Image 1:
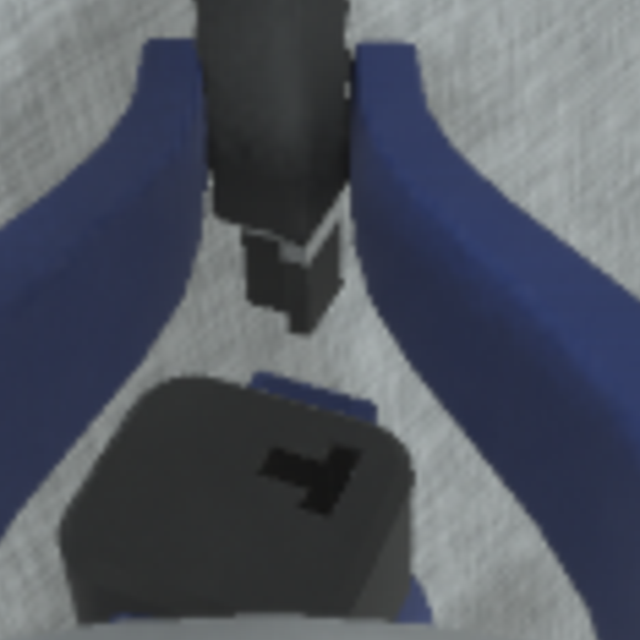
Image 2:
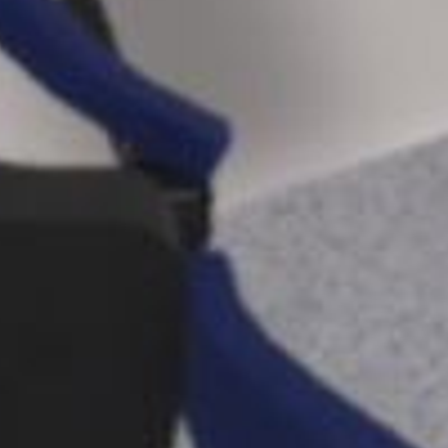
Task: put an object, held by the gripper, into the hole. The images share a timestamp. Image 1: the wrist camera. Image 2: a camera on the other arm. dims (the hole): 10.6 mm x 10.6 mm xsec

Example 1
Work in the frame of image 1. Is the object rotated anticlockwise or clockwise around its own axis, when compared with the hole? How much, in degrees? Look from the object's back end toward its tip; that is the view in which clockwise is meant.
clockwise, 2 degrees
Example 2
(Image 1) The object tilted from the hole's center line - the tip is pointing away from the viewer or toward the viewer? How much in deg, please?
toward, 3 degrees
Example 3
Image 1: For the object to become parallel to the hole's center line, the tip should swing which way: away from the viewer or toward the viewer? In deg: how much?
away, 3 degrees
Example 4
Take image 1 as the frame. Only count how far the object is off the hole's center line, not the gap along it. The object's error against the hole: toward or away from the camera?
Away
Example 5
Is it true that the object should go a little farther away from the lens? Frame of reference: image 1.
No
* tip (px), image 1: (290, 304)
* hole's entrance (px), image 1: (304, 470)
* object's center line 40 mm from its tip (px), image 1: (272, 23)
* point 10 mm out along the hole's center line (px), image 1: (301, 416)
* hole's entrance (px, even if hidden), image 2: (89, 245)
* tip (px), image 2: (167, 251)
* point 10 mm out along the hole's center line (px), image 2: (87, 220)
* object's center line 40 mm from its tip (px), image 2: (162, 175)
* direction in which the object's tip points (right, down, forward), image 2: [-0.01, 0.41, -0.91]
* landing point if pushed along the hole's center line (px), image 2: (174, 289)
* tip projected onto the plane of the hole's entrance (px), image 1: (295, 385)
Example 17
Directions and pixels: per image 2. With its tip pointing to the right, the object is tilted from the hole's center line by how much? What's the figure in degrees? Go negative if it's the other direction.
-3
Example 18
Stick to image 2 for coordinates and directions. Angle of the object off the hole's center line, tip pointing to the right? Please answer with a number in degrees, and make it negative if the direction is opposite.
-3
